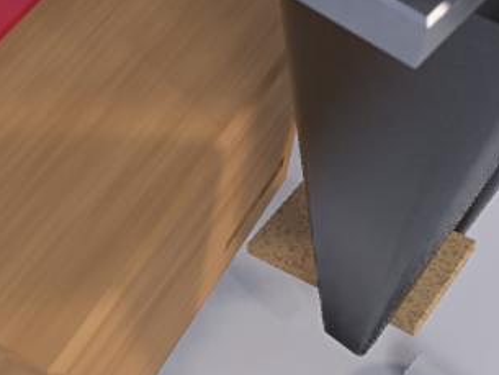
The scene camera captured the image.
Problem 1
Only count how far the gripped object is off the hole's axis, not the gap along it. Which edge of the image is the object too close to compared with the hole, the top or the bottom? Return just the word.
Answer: top
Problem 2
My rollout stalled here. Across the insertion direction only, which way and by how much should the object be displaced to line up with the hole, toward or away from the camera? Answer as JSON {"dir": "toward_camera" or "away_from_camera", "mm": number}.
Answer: {"dir": "toward_camera", "mm": 7}
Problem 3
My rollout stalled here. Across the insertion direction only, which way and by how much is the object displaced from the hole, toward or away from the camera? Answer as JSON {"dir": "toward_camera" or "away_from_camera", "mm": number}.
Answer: {"dir": "away_from_camera", "mm": 7}
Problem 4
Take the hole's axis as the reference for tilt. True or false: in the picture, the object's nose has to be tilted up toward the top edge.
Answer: True
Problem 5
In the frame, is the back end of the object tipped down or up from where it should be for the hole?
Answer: up
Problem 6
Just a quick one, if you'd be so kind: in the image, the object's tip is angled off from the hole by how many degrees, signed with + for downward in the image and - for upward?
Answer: +2°
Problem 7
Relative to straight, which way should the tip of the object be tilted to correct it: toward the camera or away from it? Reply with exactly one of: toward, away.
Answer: toward
